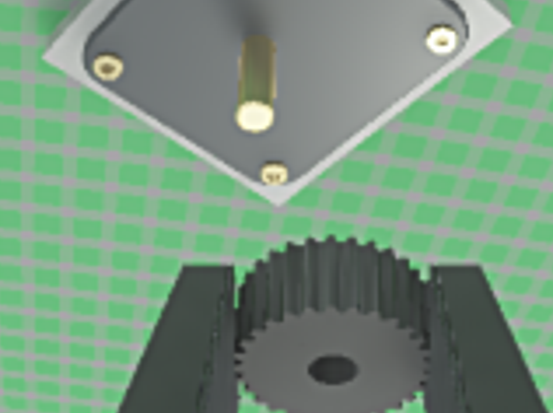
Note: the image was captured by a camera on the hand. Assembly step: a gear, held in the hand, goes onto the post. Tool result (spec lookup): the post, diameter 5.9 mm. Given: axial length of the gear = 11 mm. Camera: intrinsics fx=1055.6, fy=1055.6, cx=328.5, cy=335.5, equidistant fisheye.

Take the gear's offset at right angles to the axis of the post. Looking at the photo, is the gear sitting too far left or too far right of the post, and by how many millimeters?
Too far right, 11.4 mm

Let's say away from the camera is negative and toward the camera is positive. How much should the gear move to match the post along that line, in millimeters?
-5.9 mm
